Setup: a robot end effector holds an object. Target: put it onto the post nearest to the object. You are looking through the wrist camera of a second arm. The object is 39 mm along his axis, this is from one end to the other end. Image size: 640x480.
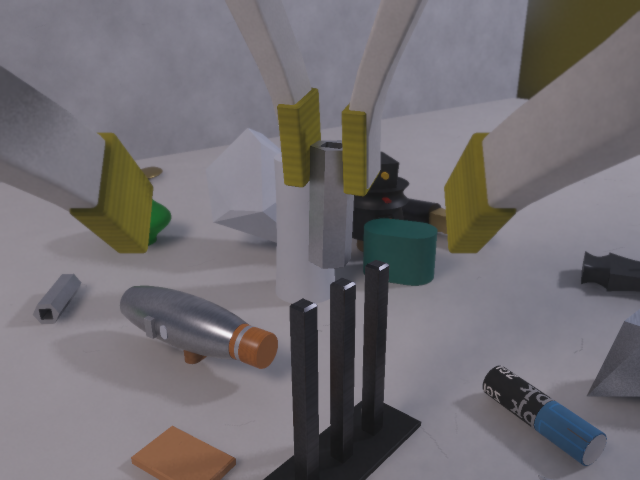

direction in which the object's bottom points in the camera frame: [-0.02, 0.92, 0.40]
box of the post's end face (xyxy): [331, 277, 354, 287]
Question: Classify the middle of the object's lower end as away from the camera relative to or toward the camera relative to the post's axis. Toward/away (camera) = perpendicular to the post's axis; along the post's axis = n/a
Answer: away
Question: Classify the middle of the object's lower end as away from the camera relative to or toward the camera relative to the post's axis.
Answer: away
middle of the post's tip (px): (342, 281)
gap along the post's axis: 6.0 mm
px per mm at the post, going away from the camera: 1.4
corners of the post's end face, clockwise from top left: (331, 282), (341, 277), (354, 281), (344, 287)
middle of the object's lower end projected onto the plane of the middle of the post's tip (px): (329, 277)
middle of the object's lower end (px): (329, 260)
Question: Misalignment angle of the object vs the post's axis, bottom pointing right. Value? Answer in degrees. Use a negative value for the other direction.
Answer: -2
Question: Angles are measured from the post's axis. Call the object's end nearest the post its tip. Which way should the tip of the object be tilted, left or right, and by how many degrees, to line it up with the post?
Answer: Right, 2 degrees
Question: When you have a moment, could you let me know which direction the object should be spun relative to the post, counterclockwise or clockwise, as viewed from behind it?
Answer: Clockwise
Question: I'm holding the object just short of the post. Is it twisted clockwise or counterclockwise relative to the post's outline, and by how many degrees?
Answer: Counterclockwise, 20 degrees.
